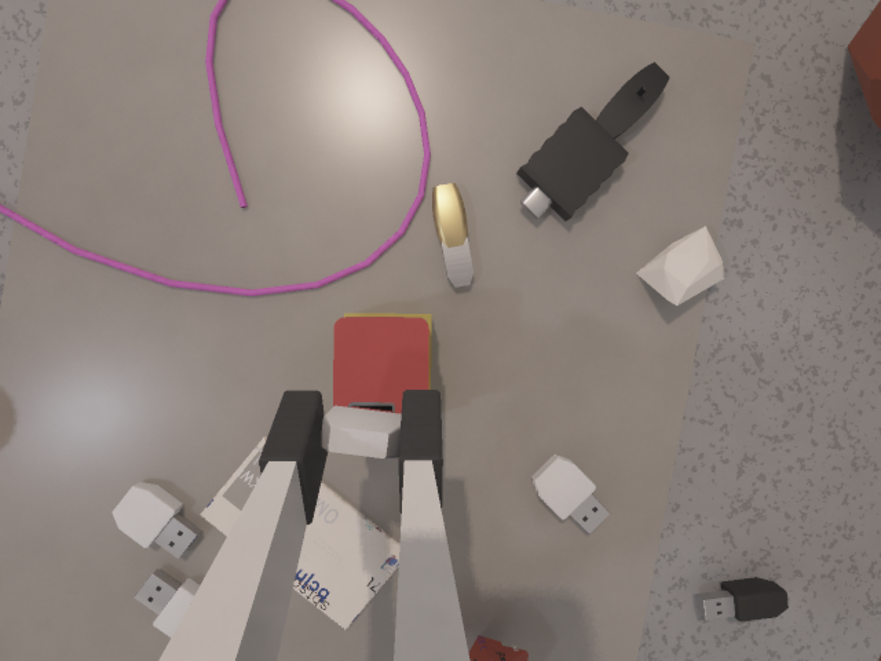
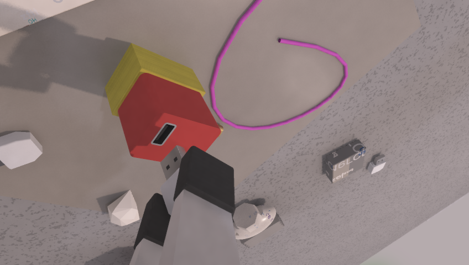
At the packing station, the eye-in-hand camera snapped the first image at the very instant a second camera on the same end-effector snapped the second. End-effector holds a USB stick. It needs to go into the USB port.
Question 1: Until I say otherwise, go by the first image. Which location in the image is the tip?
[371, 416]
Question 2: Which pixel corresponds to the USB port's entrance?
[371, 413]
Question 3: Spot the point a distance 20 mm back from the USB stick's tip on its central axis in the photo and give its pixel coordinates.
[363, 432]
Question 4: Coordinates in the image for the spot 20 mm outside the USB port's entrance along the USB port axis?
[364, 426]
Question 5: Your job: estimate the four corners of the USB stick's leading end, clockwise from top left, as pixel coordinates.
[351, 406], [393, 411], [391, 427], [349, 421]
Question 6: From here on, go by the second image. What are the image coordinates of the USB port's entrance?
[163, 134]
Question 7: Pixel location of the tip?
[171, 154]
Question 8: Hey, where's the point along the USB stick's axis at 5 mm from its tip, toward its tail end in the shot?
[175, 163]
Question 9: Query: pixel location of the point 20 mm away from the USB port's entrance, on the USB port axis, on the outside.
[176, 167]
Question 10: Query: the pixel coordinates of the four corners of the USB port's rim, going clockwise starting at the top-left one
[166, 123], [175, 126], [161, 144], [152, 142]
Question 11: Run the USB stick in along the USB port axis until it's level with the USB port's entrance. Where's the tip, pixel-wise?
[164, 136]
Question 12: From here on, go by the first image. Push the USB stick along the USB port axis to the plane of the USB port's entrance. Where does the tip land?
[375, 409]
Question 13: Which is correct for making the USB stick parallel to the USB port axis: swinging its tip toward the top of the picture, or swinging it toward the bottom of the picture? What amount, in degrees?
0°
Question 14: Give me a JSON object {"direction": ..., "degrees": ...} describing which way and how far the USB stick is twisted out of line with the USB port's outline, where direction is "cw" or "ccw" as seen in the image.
{"direction": "cw", "degrees": 7}
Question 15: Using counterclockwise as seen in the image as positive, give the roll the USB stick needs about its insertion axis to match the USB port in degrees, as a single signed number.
7
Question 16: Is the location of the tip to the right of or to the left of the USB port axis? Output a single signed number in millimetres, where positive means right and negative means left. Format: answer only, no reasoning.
+1.1
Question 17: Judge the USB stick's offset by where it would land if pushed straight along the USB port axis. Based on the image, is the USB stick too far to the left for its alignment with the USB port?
No
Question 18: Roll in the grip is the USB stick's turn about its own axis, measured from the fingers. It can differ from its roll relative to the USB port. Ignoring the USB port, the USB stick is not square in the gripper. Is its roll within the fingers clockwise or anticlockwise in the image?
Clockwise
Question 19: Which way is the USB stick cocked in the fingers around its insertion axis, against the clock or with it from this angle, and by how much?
With the clock, 8°
